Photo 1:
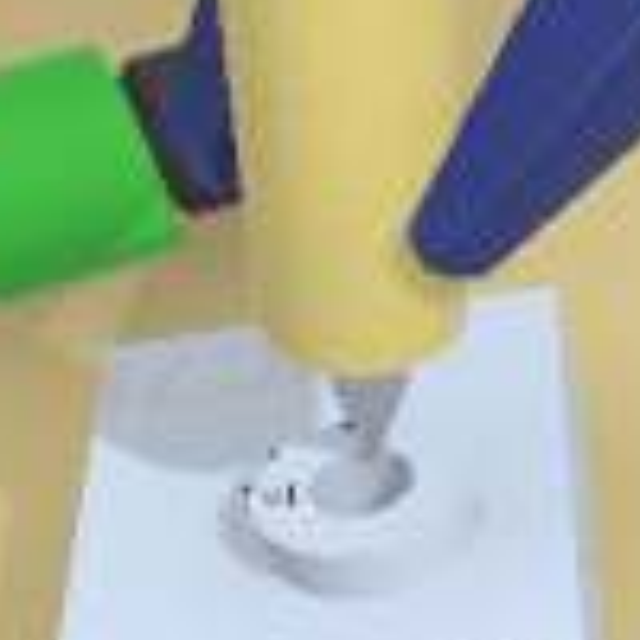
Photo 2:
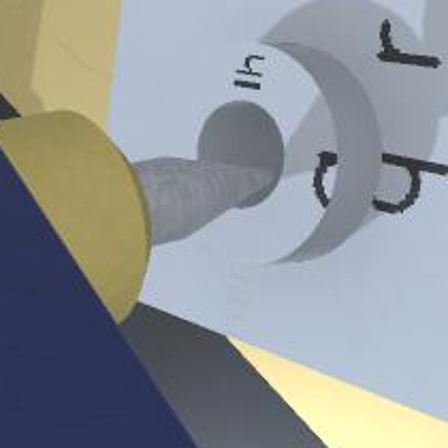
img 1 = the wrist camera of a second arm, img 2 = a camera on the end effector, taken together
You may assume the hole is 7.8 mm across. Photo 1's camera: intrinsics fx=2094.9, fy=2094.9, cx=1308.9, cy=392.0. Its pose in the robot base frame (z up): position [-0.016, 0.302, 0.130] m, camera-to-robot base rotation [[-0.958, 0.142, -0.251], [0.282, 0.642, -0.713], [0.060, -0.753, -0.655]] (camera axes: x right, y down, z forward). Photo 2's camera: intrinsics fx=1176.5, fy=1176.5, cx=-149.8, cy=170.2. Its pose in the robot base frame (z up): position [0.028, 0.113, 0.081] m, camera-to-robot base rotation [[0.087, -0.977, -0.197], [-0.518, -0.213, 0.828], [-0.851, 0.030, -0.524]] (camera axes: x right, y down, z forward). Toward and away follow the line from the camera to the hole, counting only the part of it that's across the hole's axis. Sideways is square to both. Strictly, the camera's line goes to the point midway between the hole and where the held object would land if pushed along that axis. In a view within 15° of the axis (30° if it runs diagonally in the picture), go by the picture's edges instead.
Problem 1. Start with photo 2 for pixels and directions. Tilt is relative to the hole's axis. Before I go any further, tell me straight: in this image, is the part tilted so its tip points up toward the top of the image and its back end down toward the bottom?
Yes

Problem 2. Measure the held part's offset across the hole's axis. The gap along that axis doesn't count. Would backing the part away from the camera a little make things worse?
No

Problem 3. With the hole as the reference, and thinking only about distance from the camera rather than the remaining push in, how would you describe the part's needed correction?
Further from the camera

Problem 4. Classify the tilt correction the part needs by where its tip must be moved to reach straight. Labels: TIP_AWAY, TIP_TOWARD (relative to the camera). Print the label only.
TIP_AWAY

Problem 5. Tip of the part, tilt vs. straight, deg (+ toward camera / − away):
9°
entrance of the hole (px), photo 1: (361, 482)
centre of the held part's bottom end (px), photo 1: (374, 452)
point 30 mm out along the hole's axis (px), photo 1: (258, 166)
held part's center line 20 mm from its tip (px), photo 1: (361, 268)
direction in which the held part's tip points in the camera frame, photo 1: [-0.25, 0.69, 0.68]
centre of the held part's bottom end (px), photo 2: (269, 175)
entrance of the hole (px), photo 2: (238, 154)
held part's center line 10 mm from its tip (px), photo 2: (152, 202)
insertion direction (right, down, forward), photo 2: [0.85, -0.03, 0.52]
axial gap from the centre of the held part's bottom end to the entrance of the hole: 0.2 mm
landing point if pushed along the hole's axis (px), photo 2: (271, 175)
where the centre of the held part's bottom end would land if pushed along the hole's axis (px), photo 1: (374, 454)
